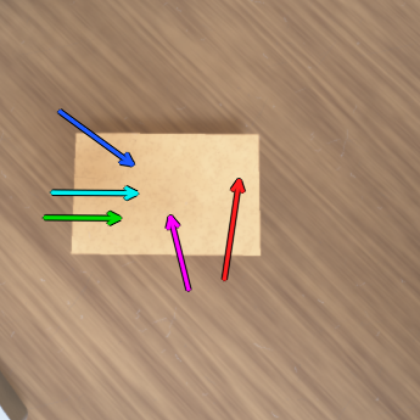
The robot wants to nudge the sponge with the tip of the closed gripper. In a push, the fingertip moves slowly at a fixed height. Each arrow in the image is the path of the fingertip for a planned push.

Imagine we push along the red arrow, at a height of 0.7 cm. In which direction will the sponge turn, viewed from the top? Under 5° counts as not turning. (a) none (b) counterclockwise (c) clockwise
b
